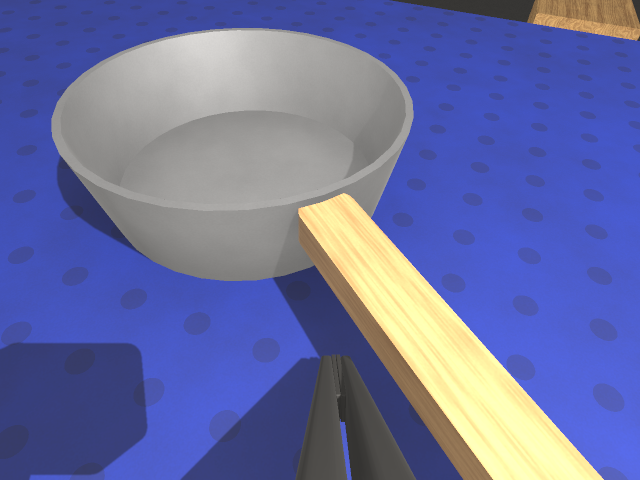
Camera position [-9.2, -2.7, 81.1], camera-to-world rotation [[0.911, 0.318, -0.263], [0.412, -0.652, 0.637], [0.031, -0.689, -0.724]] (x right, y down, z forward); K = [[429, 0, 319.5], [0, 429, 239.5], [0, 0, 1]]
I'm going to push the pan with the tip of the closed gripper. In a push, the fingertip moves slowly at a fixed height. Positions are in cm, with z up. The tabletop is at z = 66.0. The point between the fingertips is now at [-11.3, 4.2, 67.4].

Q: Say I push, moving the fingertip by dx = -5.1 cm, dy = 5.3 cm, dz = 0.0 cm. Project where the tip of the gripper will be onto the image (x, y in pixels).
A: [276, 223]

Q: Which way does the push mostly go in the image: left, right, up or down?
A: up

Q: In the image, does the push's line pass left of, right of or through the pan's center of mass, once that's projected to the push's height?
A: Through it

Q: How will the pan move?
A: It slides along with almost no turn.

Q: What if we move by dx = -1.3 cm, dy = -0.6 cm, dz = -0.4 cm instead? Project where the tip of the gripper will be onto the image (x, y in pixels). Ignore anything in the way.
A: [294, 371]
